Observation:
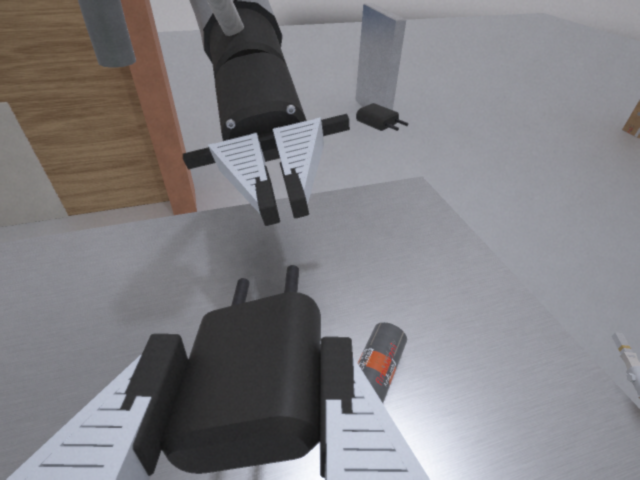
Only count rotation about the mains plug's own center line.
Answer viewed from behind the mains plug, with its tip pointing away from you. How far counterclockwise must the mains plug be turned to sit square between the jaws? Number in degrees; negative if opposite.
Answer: -20

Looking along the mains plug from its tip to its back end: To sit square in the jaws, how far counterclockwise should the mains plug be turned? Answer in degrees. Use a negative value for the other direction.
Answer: 20

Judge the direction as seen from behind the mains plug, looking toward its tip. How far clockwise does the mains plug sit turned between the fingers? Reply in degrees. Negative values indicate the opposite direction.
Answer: -20

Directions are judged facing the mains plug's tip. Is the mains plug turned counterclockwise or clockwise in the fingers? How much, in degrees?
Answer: Clockwise, 20°
